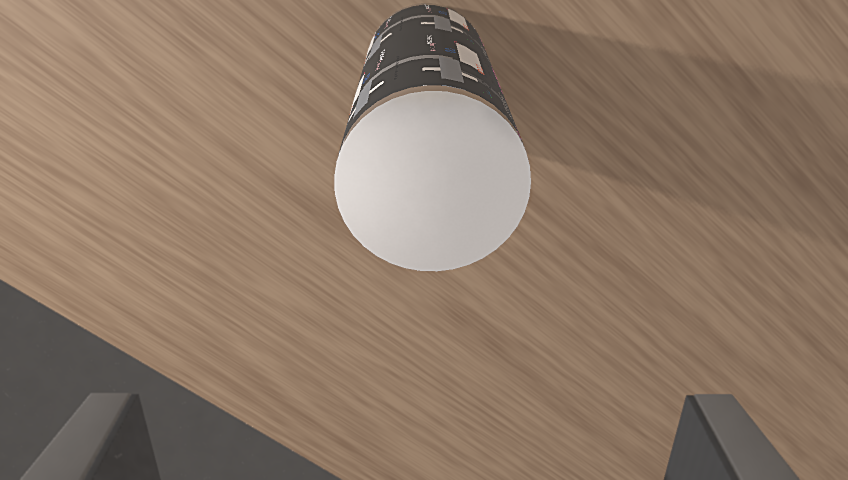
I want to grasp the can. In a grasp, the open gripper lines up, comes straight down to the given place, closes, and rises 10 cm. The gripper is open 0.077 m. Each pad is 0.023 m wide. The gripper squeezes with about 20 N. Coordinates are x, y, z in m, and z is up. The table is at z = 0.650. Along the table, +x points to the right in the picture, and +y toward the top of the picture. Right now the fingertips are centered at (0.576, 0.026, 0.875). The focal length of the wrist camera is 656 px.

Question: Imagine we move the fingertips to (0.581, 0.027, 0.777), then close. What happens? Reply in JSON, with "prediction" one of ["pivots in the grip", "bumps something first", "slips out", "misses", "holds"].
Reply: {"prediction": "holds"}

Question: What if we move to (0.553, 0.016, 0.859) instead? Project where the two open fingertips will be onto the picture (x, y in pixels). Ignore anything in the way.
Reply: (65, 420) and (500, 420)

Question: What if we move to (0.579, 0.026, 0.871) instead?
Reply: (183, 432) and (682, 433)
